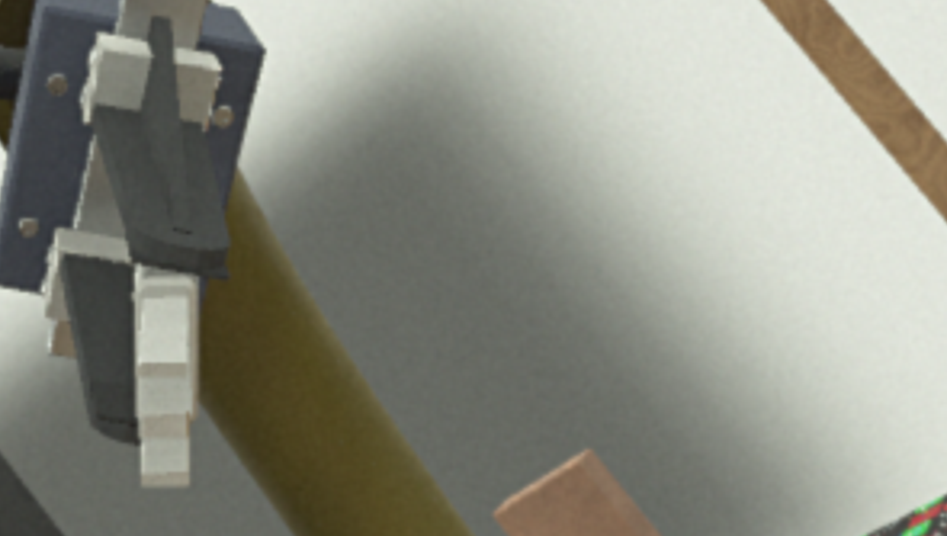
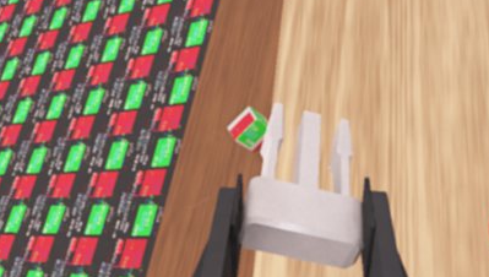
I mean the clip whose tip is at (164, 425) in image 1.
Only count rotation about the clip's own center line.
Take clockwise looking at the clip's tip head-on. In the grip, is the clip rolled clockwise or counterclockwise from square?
Counterclockwise
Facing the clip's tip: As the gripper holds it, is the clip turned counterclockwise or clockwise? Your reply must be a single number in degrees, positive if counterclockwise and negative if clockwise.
14
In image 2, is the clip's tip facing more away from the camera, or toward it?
Away
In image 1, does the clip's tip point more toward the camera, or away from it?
Toward
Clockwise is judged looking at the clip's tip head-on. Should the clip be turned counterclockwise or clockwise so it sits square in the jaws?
Clockwise
